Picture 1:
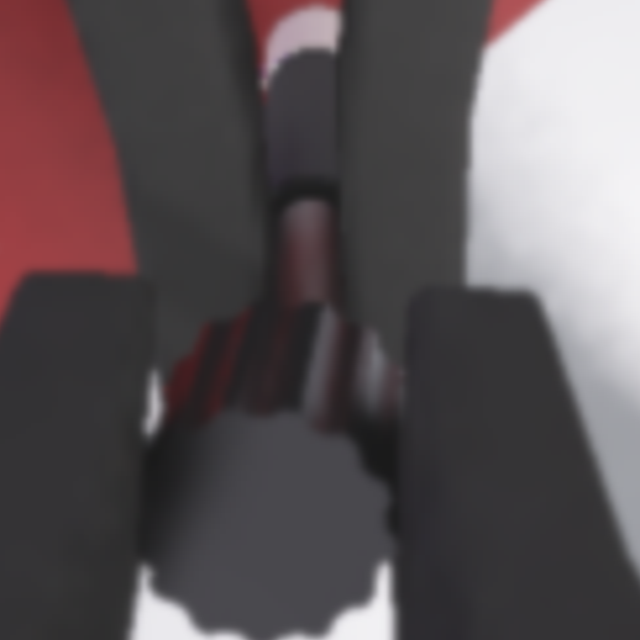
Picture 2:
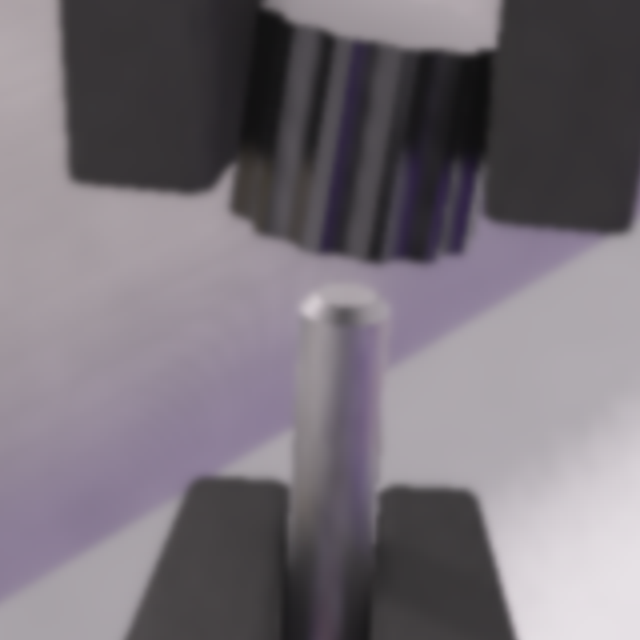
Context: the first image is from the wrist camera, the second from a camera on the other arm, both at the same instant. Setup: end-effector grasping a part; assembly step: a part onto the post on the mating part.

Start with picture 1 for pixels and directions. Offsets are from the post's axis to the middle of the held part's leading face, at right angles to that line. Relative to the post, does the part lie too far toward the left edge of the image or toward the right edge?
It lies too far toward the left edge.
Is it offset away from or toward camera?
Toward
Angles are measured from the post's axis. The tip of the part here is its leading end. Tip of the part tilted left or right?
Right
